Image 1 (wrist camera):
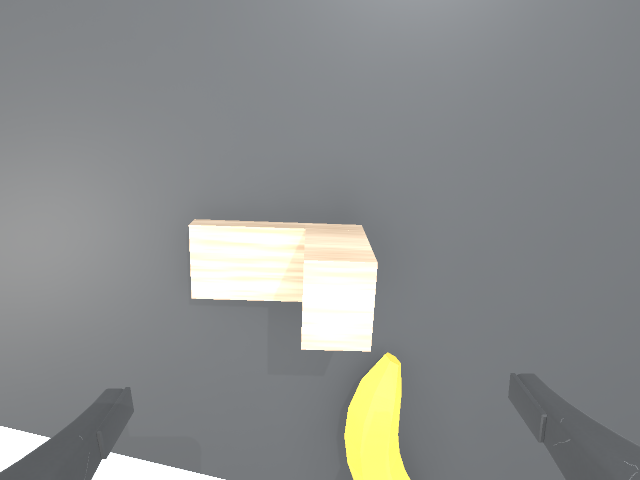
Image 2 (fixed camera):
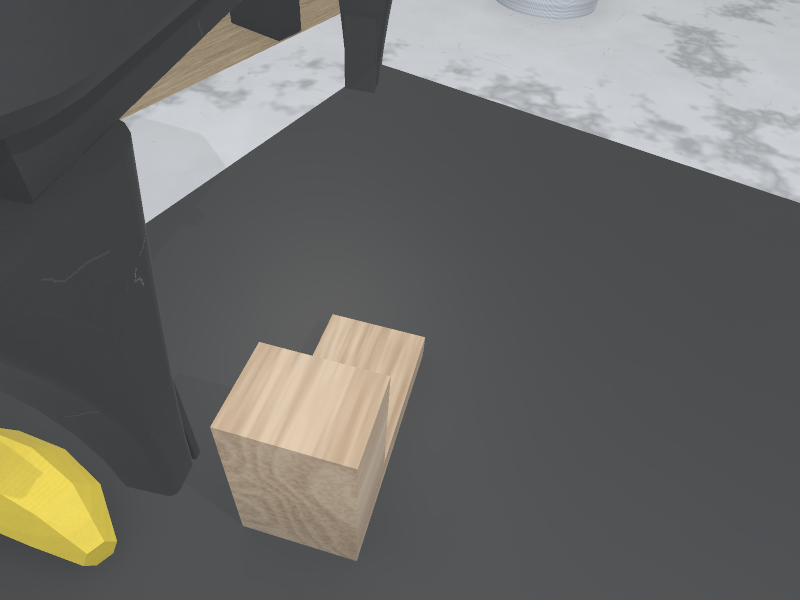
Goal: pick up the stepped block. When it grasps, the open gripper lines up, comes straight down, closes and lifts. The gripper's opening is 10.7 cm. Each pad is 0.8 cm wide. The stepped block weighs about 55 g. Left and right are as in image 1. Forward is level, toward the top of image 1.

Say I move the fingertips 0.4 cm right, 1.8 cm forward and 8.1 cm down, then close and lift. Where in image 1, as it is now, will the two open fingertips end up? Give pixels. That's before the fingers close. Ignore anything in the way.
[205, 251] and [447, 243]

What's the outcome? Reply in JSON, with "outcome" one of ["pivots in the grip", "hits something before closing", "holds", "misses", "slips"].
{"outcome": "holds"}
